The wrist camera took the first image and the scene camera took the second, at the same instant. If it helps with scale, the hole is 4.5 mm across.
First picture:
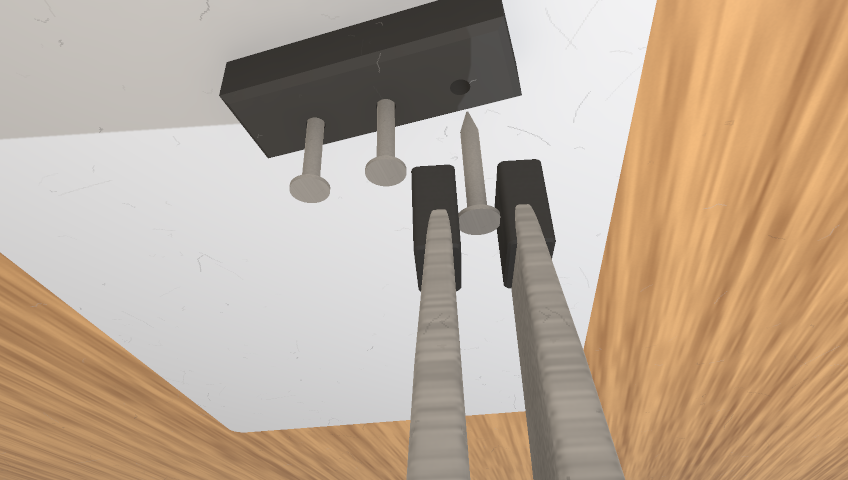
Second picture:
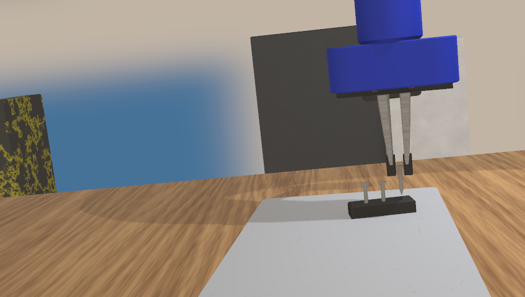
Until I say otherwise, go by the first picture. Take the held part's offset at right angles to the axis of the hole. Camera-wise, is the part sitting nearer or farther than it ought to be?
farther
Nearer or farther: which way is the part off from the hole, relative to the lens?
Farther
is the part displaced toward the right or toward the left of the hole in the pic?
toward the right
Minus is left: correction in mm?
-1.0 mm
